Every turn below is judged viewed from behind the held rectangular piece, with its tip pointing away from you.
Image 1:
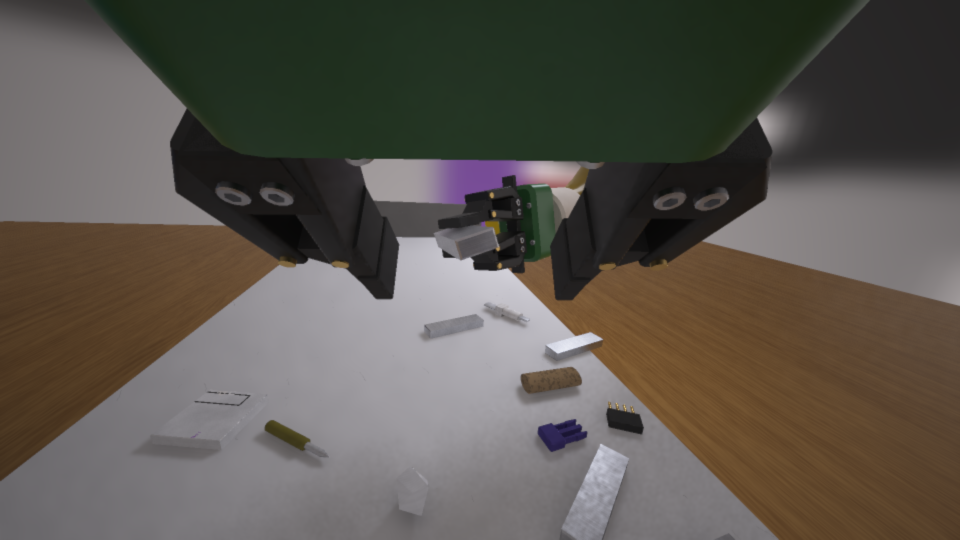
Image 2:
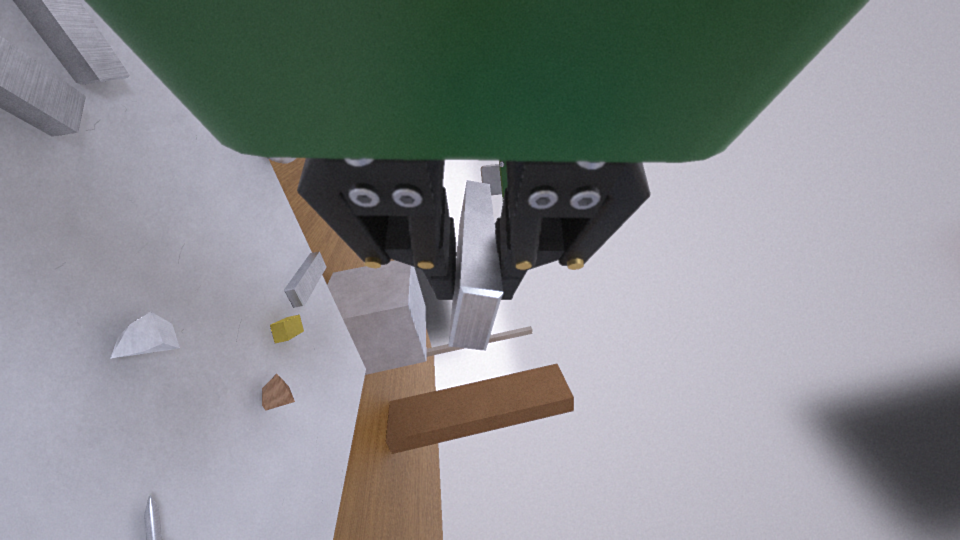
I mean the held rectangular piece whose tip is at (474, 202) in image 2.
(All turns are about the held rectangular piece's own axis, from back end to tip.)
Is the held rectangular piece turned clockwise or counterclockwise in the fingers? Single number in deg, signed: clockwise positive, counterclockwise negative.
10
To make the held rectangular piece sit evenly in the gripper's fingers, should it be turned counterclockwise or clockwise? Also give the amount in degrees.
Counterclockwise, 10°
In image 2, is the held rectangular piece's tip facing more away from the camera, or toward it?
Away
